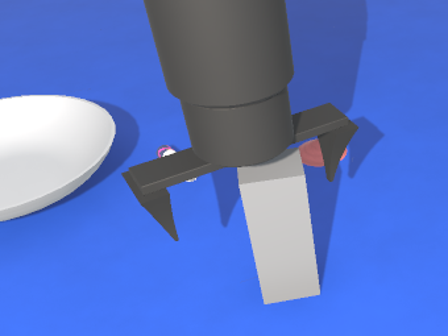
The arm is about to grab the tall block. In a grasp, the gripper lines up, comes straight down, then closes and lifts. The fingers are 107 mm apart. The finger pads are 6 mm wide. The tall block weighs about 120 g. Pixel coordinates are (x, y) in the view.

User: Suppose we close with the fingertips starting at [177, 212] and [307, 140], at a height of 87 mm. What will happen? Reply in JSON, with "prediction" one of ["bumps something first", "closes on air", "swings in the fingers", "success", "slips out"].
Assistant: {"prediction": "slips out"}
